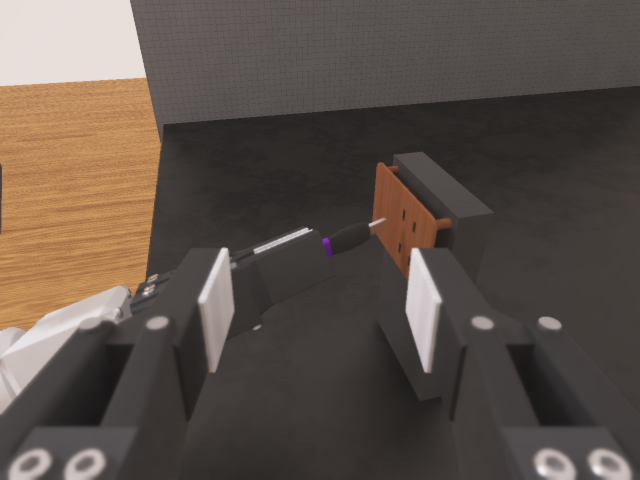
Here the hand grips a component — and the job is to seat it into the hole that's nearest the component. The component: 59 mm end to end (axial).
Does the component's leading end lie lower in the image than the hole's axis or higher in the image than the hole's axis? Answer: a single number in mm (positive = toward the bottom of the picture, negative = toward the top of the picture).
3

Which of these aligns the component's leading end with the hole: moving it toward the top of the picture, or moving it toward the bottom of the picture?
up

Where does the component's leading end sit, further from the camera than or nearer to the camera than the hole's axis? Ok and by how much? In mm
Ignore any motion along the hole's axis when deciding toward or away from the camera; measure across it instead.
2 mm further

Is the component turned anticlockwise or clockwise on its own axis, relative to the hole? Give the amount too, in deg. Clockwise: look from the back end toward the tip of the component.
Hard to tell from this view: somewhere between 23 degrees clockwise and 17 degrees anticlockwise. I'd look again from closer, or from another side.

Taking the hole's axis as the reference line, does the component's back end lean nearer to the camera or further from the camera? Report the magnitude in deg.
2 degrees nearer

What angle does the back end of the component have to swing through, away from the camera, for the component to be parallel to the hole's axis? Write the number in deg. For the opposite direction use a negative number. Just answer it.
2

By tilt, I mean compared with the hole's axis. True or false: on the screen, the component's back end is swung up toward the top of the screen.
False

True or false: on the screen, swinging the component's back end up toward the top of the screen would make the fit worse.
False

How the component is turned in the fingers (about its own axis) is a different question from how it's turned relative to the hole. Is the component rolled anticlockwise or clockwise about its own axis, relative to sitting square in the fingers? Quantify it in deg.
Can't tell exactly from this view: probably between 46 degrees clockwise and 6 degrees clockwise. I'd look again from closer, or from another side.

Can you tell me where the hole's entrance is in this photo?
(403, 215)

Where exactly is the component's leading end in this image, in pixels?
(386, 222)

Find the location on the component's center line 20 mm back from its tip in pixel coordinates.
(353, 236)

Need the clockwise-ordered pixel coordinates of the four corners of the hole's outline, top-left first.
(403, 208), (405, 211), (404, 221), (402, 219)

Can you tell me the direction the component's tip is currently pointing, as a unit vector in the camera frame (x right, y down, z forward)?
[0.89, -0.38, 0.24]

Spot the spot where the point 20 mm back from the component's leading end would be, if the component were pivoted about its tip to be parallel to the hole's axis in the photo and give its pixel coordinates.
(351, 227)
